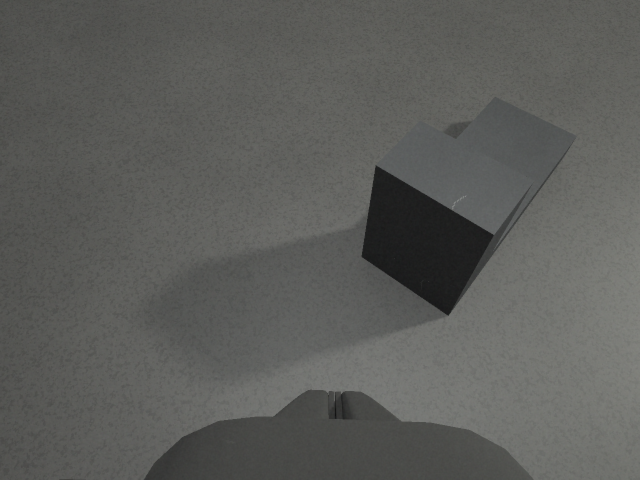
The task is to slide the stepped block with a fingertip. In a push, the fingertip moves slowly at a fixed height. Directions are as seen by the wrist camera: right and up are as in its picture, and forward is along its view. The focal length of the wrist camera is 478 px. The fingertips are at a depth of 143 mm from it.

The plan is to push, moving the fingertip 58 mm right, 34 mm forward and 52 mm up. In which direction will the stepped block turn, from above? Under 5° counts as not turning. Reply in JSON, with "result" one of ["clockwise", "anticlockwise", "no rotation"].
{"result": "anticlockwise"}

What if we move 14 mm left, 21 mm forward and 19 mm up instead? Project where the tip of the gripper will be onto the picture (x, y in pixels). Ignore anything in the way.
[292, 327]

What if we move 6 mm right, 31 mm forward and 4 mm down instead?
[347, 384]
